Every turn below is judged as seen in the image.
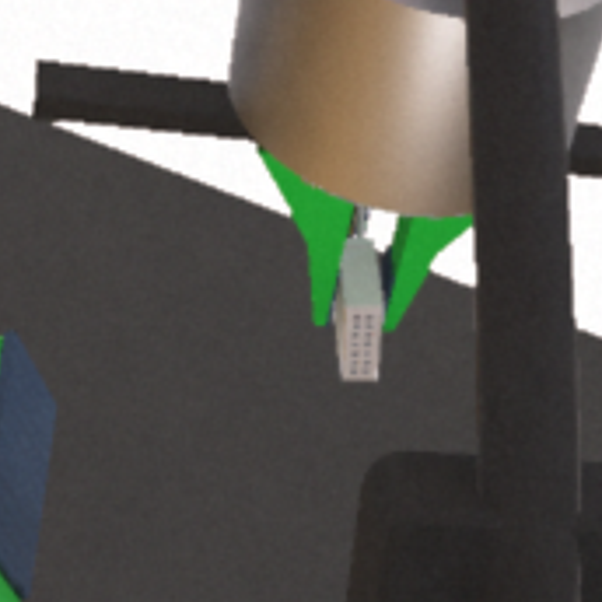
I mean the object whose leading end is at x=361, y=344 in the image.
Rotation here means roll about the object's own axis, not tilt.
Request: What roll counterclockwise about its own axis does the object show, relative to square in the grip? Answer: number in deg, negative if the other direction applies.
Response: 7
